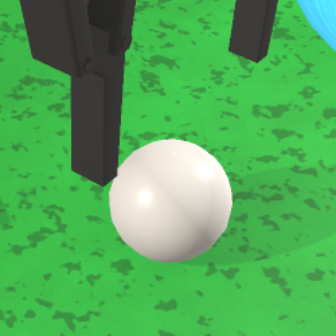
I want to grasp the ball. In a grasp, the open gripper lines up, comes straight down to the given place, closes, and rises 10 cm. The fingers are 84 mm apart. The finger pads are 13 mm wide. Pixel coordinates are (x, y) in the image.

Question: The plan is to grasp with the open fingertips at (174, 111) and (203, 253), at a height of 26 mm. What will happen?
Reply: It's held firmly, and lifts cleanly.
